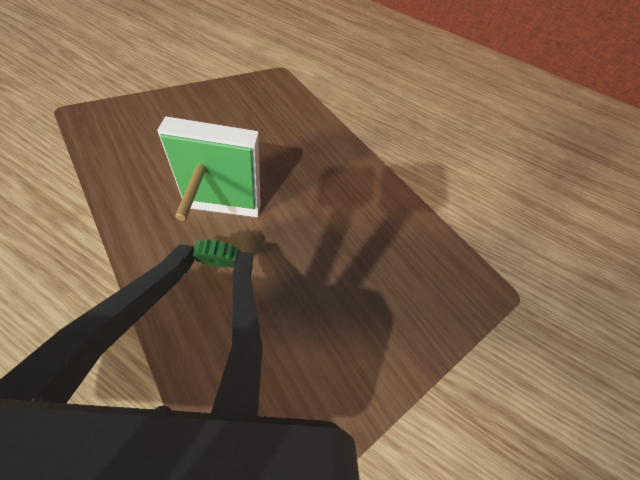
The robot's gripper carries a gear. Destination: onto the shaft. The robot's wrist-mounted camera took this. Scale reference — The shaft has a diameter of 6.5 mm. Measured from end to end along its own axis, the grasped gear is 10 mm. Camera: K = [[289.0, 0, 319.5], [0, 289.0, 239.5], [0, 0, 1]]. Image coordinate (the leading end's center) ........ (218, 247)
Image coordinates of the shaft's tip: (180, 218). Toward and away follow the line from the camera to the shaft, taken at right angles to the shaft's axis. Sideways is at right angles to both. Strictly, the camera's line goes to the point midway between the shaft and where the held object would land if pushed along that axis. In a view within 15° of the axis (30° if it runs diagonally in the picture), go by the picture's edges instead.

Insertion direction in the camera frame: [0.05, -0.83, 0.56]
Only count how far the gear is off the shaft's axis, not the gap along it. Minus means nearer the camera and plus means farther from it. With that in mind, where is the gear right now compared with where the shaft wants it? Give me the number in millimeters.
+15.6 mm
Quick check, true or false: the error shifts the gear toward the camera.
False
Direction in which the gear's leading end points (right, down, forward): [0.07, -0.92, 0.40]
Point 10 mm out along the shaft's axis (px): (175, 231)
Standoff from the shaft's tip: 3.7 mm
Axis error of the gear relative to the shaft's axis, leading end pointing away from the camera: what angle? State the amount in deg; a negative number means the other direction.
-9.9
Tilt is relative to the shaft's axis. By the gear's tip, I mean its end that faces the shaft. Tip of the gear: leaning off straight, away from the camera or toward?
Toward
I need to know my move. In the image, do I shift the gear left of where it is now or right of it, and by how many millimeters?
Left of it, 27.3 mm
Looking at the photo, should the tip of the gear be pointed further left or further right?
It should be pointed further right.
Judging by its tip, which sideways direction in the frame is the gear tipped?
Left
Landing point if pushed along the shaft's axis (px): (219, 243)
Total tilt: 10.7°
